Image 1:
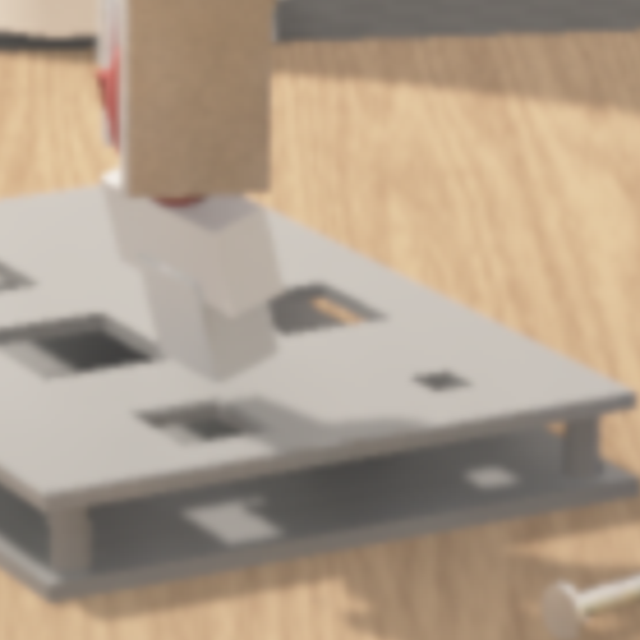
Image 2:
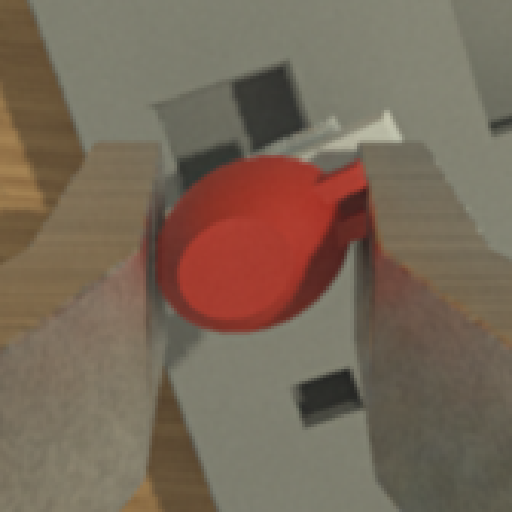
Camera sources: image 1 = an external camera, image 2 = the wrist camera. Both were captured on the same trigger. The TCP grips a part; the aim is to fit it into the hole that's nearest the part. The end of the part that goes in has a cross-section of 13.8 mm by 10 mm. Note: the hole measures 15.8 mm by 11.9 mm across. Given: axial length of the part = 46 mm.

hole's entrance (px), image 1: (202, 421)
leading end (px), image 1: (219, 355)
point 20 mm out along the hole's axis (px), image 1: (197, 274)
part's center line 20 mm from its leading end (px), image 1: (188, 222)
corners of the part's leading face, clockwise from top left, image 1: (163, 355), (221, 325), (276, 354), (218, 384)
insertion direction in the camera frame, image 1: [0.02, 0.97, 0.23]
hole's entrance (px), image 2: (235, 135)
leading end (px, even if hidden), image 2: (298, 181)
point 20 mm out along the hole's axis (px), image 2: (242, 195)
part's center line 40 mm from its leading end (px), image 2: (246, 253)
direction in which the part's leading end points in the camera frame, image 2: [0.14, 0.01, 0.99]
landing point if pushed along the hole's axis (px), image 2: (293, 161)
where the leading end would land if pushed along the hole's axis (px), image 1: (221, 405)
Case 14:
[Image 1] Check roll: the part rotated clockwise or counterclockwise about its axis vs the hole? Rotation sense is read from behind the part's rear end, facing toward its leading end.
counterclockwise
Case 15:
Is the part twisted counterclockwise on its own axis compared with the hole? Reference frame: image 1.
yes
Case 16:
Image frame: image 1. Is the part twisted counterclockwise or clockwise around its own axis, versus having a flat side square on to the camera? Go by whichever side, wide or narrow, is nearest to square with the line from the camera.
counterclockwise
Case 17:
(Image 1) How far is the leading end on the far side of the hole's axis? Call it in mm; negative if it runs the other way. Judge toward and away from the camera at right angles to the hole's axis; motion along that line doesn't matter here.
+7.1
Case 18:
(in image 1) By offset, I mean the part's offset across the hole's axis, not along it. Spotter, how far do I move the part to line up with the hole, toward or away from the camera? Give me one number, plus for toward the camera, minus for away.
+7.1 mm
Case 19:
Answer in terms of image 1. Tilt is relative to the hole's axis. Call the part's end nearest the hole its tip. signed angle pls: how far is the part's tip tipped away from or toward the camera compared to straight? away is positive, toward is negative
+12°
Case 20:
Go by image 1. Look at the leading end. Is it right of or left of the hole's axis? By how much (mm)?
right, 2.6 mm
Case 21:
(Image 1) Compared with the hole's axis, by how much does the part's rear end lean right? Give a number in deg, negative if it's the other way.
-10
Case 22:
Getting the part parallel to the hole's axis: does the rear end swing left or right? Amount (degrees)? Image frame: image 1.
right, 10°
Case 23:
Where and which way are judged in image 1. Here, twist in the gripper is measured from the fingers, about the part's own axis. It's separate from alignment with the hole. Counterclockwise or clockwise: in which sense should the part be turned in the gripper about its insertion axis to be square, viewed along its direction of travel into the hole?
Clockwise
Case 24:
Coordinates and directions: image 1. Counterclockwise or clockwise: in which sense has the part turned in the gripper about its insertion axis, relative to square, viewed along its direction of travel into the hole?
Counterclockwise
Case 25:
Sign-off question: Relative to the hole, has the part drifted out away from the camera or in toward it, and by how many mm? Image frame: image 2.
Out away from the camera, 4.4 mm
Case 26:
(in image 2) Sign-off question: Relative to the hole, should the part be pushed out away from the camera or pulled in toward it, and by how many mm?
In toward the camera, 4.4 mm
